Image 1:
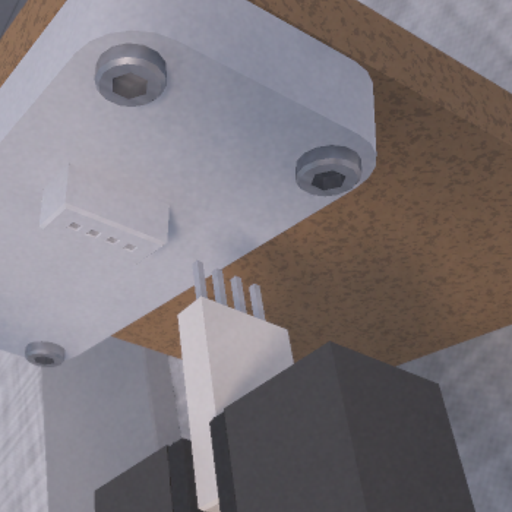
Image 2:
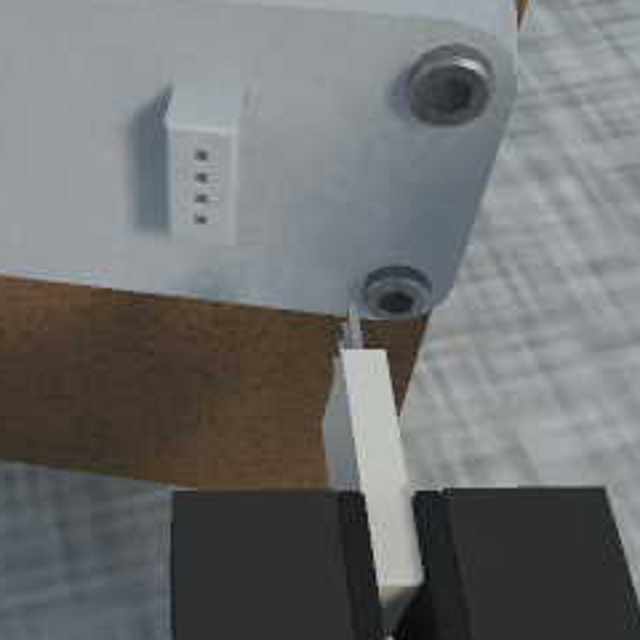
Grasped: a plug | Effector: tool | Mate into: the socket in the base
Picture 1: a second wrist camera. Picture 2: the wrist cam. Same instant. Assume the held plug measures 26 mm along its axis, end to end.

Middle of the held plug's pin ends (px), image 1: [226, 275]
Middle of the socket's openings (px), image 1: [103, 237]
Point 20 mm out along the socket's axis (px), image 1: [88, 396]
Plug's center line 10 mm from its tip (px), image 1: [238, 357]
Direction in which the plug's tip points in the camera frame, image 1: [-0.01, -0.85, 0.53]
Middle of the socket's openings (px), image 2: [199, 190]
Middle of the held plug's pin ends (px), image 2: [343, 334]
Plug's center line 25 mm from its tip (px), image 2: [381, 596]
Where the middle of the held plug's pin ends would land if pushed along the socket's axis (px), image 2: [351, 261]
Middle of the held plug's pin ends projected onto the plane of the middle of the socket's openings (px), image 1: [228, 202]
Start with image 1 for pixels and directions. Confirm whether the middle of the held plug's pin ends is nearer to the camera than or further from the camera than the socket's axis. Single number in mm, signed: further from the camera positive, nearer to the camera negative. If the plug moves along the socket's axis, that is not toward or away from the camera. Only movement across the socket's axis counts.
-8.3
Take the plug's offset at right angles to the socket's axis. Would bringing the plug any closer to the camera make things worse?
Yes
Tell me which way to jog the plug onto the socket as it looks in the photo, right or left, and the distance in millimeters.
Left, 13.6 millimeters
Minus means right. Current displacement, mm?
-13.6 mm
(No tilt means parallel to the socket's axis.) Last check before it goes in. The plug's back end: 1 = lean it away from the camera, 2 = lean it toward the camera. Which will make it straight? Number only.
1
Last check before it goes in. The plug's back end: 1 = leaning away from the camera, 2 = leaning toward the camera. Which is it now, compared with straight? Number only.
2
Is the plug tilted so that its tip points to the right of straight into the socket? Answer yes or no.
no
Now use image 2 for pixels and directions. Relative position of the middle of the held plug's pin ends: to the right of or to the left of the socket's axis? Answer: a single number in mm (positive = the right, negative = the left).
14.7
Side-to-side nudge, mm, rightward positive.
-14.7 mm
